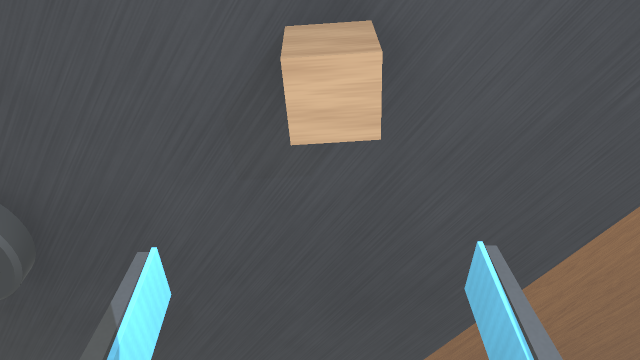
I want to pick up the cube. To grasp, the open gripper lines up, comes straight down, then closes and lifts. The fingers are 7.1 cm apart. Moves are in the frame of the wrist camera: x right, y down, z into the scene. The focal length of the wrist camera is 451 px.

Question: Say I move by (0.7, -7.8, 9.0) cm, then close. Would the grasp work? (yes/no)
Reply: yes

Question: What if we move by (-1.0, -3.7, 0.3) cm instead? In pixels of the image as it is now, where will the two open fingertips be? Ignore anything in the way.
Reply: (126, 115) and (423, 110)

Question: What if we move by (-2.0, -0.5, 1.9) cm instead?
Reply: (113, 238) and (373, 233)
